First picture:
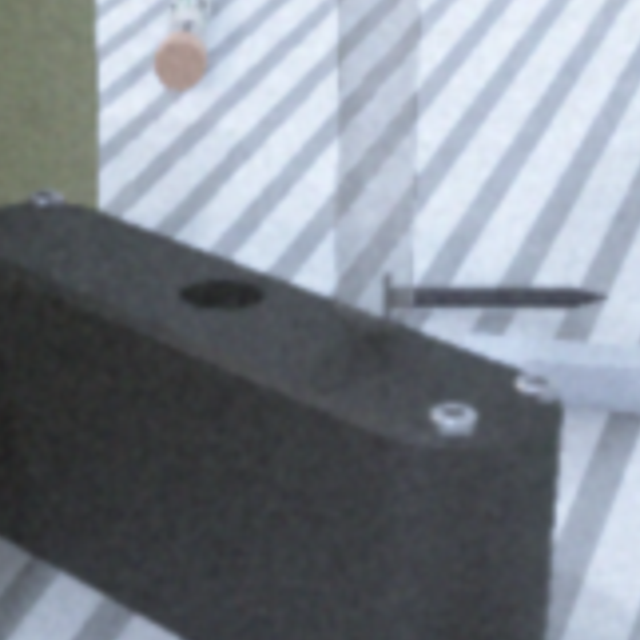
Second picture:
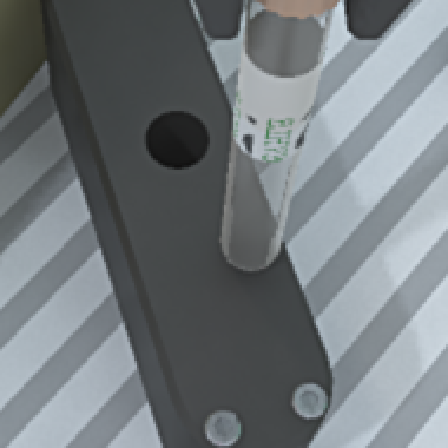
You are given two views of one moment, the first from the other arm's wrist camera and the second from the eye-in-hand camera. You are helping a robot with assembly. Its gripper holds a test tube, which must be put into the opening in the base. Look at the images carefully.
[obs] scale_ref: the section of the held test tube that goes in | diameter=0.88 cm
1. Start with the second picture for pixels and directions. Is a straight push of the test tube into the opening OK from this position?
Not yet. Move the test tube 0.0135 m left and 0.0165 m away from the camera. Then slide it straight in.
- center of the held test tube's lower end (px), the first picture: (373, 332)
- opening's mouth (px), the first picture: (222, 294)
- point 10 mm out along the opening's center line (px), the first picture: (223, 216)
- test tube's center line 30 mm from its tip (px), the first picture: (377, 81)
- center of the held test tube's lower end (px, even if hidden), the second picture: (248, 250)
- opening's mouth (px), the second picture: (177, 139)
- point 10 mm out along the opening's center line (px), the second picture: (179, 111)
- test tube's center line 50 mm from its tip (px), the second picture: (274, 100)
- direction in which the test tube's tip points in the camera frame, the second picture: [0.03, 0.49, 0.87]
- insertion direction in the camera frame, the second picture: [0.00, 0.49, 0.87]
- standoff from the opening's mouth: 0.0002 m
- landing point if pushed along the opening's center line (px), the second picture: (248, 251)
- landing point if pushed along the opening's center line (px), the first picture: (373, 333)
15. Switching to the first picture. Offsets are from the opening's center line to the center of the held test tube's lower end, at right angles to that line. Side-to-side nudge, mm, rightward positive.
-17.9 mm
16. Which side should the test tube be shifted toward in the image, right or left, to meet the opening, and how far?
Left, 17.9 mm
